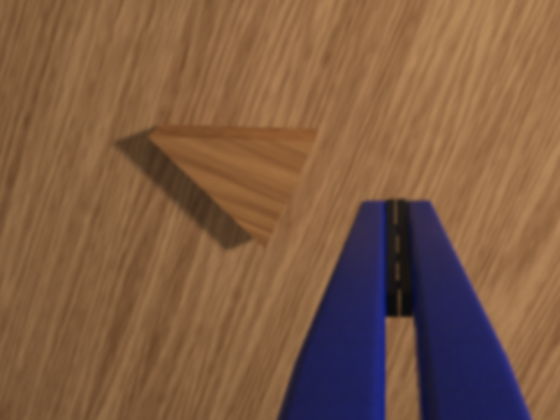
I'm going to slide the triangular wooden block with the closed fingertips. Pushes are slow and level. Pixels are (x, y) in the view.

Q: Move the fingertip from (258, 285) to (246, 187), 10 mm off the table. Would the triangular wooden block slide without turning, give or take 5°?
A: No
